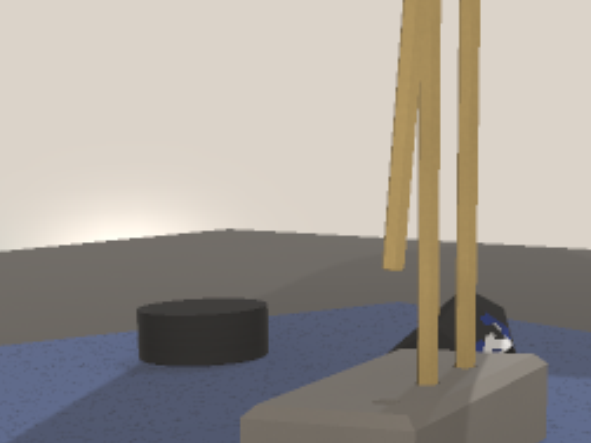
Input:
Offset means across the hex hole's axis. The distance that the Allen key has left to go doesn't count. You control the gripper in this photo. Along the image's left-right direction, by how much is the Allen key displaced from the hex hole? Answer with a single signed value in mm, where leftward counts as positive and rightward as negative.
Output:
-1 mm
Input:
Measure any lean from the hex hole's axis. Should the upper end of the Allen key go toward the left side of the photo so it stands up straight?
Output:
Yes
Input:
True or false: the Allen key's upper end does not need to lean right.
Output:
true
